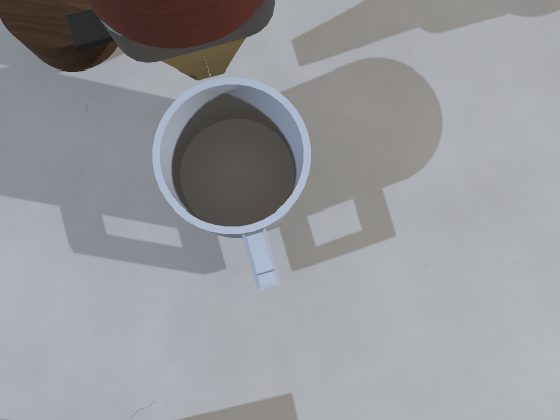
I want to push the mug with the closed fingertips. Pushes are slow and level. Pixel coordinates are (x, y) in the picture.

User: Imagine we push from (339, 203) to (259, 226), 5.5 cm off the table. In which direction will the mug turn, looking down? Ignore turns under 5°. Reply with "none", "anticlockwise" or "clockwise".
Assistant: clockwise
